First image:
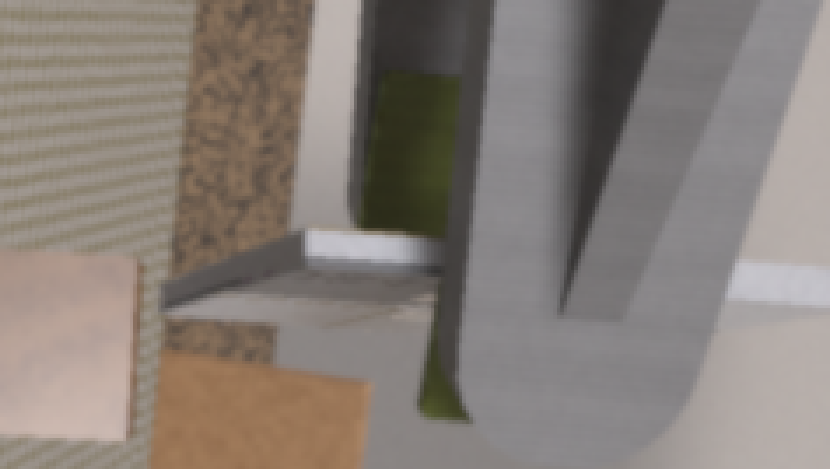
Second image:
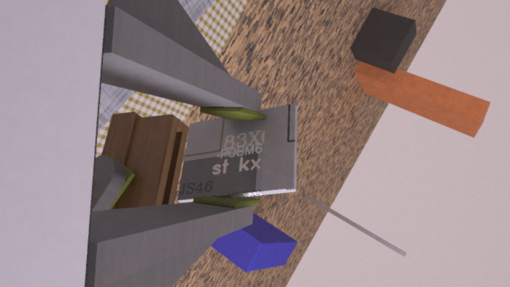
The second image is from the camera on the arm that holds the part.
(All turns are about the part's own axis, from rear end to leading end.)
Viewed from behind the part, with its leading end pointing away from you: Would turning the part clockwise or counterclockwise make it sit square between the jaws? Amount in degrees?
Counterclockwise, 26 degrees
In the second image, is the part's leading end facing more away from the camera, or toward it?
Away
